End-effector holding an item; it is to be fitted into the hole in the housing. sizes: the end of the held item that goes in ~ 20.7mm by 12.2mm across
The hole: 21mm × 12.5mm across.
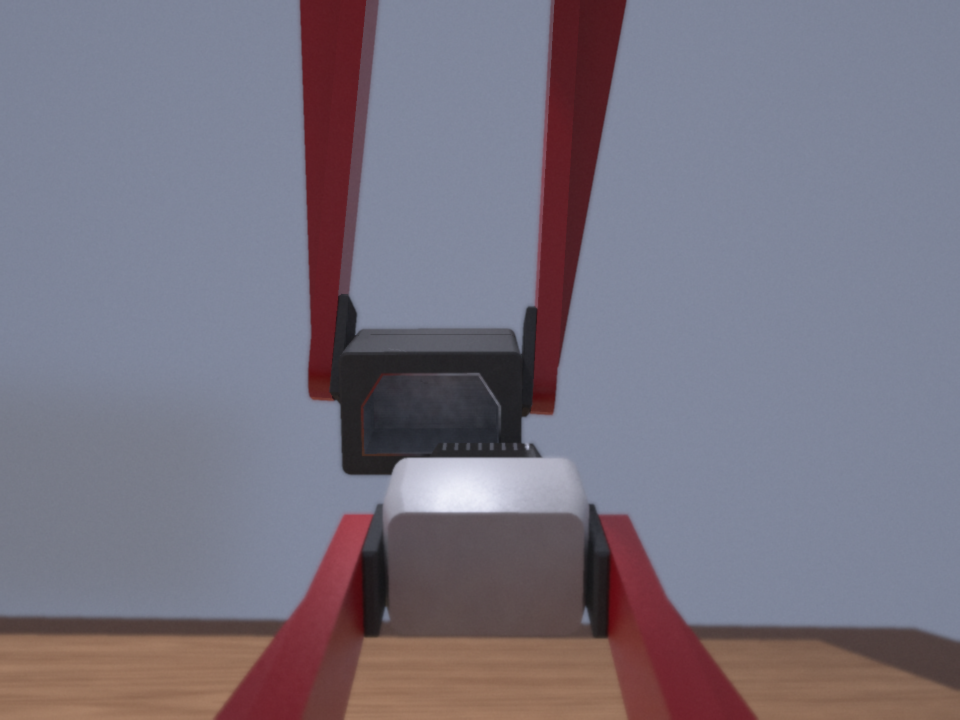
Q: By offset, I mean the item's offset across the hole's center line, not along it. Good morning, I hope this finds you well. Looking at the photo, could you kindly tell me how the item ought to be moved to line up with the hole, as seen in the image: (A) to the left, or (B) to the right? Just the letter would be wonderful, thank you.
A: A
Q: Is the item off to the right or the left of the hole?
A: It's off to the right.
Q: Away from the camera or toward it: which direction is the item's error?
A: Away from the camera.
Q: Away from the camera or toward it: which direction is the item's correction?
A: Toward the camera.
